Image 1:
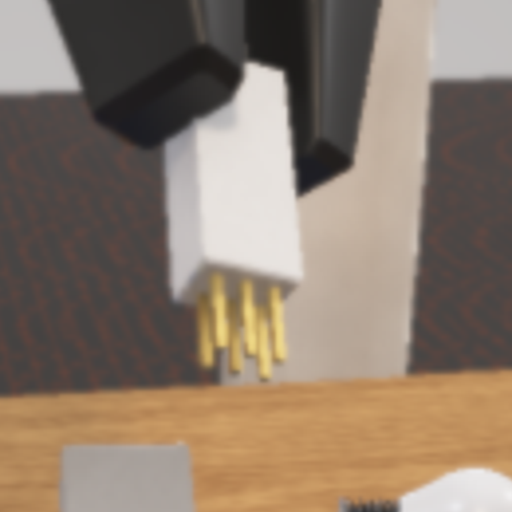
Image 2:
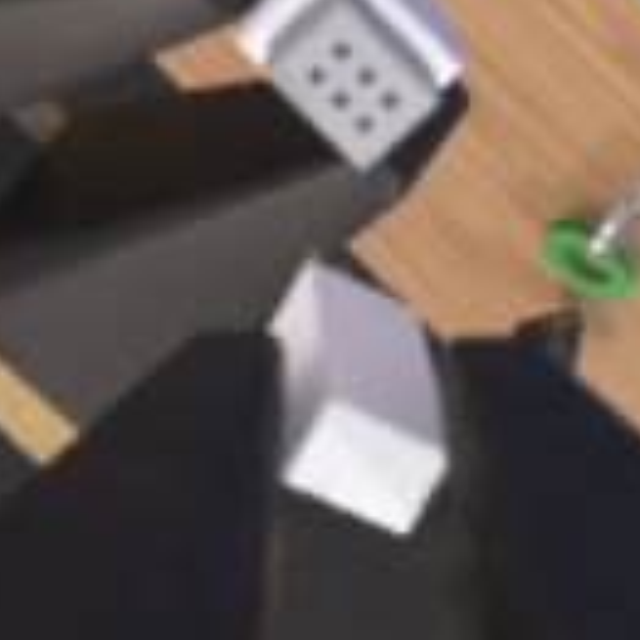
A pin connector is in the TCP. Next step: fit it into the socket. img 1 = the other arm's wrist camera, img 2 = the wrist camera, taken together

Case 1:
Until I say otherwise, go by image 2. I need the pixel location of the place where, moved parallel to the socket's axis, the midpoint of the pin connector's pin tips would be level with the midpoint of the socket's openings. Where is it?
[335, 263]
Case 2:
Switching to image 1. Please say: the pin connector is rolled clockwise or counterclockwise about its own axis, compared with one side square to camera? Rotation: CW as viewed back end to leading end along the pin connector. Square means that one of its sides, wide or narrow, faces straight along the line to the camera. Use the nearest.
counterclockwise
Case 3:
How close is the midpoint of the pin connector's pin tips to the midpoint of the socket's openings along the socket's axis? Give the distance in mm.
3 mm
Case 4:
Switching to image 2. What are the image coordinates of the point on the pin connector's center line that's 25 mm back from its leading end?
[363, 440]
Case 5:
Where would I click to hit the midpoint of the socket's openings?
[353, 88]
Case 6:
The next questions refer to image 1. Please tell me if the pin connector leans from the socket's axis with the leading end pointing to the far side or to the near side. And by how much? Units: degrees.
near side, 2.2 degrees
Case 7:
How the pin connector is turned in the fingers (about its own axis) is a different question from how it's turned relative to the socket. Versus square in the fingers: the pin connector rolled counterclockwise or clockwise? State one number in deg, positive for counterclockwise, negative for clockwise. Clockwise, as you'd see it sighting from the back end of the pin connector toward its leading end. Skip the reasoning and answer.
-27.4
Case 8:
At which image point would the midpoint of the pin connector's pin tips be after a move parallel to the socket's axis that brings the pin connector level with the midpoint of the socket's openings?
[246, 400]
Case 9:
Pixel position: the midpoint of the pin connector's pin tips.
[242, 364]
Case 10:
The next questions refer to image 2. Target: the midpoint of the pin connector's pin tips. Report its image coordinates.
[336, 280]
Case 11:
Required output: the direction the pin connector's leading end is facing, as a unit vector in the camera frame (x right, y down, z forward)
[-0.03, -0.47, 0.88]
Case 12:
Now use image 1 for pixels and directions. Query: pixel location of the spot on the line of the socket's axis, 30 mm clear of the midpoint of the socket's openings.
[103, 171]
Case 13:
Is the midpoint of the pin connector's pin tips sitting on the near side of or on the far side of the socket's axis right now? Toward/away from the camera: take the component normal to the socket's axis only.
near side
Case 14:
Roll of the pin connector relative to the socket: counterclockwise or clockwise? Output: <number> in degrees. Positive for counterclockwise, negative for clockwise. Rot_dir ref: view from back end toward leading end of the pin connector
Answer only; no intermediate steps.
18.2
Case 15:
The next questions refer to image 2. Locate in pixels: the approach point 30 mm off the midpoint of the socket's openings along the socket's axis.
[368, 250]
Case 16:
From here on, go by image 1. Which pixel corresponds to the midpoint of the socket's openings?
[122, 465]
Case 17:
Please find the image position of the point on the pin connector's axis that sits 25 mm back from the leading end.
[224, 116]
